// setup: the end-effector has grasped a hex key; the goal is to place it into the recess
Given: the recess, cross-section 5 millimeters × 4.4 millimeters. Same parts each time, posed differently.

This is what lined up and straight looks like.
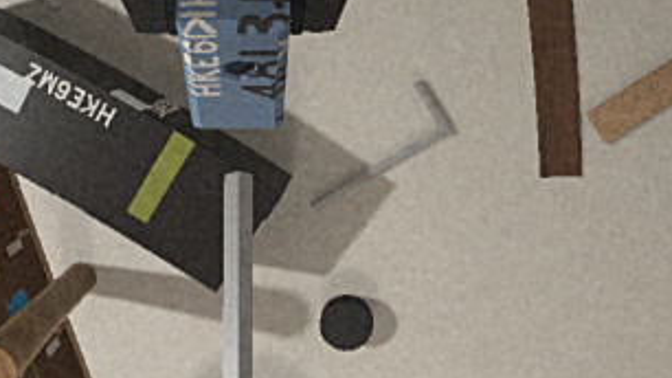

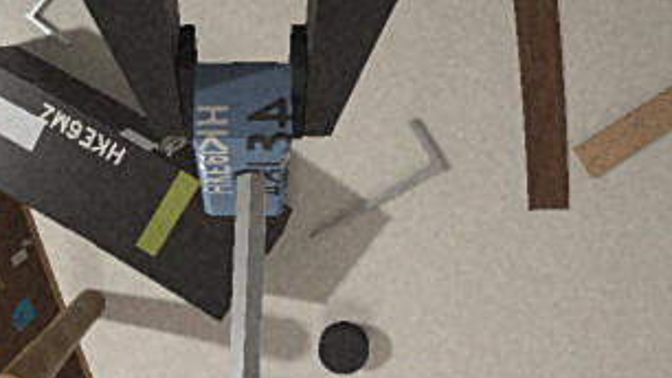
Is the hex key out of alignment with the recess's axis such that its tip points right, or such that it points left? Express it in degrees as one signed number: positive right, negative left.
2

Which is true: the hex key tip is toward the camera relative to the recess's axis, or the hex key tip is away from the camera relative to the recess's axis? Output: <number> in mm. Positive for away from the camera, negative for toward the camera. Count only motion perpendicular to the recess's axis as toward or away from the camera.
-20.7

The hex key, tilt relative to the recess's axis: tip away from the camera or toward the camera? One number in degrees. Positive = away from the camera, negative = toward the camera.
0

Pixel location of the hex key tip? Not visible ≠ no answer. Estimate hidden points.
(252, 177)

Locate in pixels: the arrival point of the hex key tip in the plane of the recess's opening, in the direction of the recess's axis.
(252, 119)

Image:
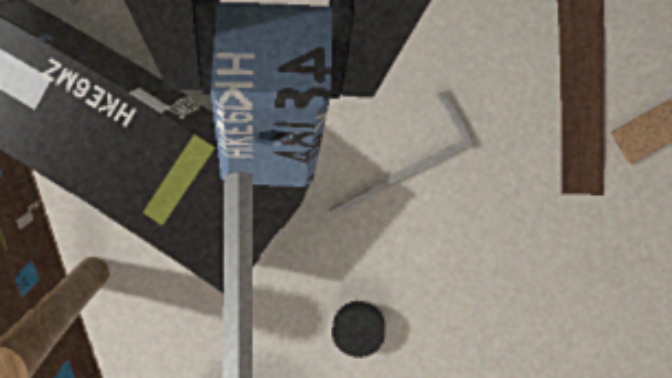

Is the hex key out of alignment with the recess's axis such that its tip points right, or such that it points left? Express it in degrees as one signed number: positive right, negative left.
-2

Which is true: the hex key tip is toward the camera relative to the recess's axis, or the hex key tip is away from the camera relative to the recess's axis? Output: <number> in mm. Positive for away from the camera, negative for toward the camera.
0.0

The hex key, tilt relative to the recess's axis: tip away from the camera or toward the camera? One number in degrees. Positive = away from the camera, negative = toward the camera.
2

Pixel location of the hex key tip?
(238, 176)

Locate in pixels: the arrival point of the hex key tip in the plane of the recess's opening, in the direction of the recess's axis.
(240, 137)
